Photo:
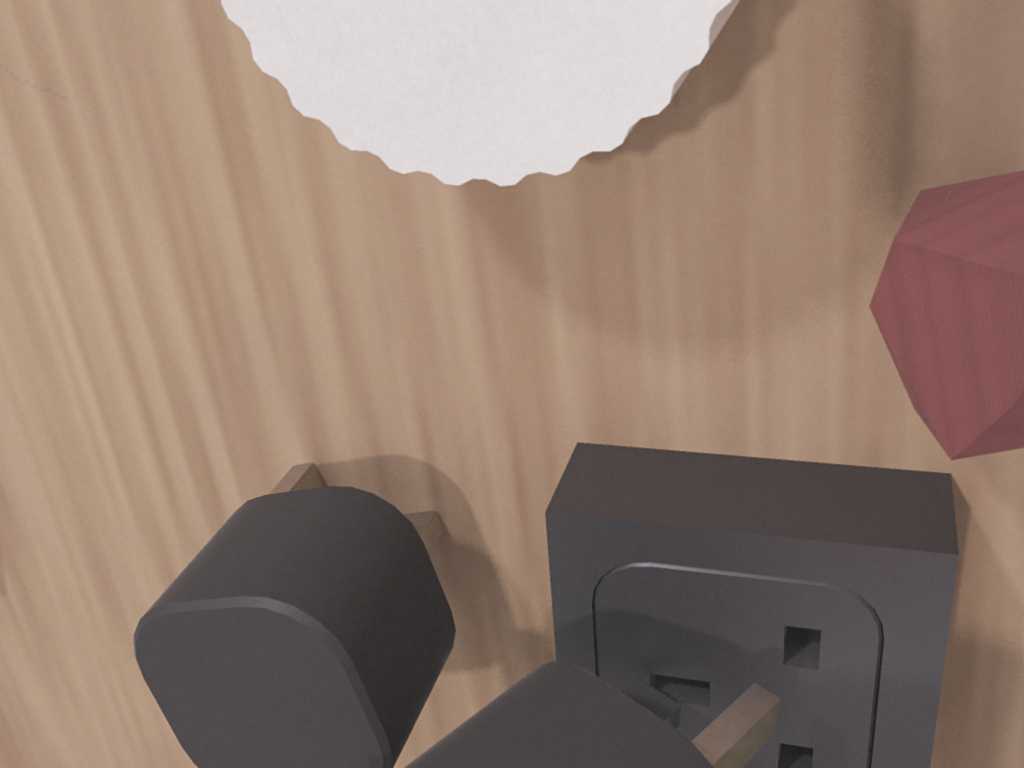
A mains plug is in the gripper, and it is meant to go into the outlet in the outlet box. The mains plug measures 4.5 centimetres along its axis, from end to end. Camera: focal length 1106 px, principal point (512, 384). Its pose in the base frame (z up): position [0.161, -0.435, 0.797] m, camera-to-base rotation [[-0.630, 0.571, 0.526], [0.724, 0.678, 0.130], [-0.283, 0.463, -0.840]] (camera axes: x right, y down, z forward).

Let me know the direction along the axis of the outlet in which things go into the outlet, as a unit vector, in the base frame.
[0.00, 0.00, -1.00]
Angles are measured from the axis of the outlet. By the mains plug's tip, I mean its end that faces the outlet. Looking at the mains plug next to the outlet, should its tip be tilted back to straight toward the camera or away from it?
Its tip should be tilted back away from the camera.
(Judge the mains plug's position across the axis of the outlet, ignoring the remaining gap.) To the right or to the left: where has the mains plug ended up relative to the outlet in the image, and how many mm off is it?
To the left, 3.2 mm
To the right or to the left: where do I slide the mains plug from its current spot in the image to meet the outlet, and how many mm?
To the right, 3.2 mm
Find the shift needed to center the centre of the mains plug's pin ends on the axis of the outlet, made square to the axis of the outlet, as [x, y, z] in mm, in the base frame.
[-1.9, 2.6, 0.0]
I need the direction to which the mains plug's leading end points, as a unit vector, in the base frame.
[-0.33, 0.34, -0.88]
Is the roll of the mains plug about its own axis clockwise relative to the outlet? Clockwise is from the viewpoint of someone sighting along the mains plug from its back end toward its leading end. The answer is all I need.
Yes
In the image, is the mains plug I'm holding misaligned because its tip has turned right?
Yes
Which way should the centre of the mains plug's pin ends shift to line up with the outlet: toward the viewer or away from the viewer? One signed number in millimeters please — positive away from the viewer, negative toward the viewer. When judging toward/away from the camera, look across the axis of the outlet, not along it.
0.2
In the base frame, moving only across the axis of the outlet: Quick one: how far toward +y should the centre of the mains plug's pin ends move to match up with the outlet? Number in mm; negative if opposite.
2.6
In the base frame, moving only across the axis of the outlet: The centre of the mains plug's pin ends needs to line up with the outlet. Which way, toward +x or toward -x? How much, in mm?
-x, 1.9 mm
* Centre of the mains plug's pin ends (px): (702, 727)
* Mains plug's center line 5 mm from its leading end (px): (680, 747)
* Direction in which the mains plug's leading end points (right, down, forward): [0.71, -0.37, 0.61]
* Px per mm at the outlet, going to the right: 7.1
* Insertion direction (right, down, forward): [0.28, -0.46, 0.84]
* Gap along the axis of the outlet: 7.2 mm
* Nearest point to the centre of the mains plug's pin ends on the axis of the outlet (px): (725, 733)
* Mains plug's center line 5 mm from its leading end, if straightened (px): (697, 753)
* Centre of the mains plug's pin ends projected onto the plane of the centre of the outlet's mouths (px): (709, 691)
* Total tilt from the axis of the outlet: 28°
